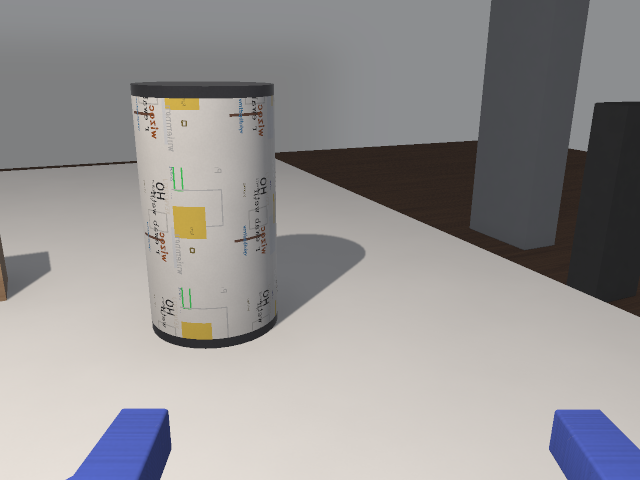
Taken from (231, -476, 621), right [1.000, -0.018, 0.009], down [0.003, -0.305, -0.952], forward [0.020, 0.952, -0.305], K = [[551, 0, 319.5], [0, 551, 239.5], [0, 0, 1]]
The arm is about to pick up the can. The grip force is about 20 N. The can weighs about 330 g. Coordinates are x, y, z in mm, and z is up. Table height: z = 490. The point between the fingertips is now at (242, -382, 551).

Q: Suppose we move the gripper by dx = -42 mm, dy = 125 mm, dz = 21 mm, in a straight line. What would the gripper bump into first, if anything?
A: Nothing
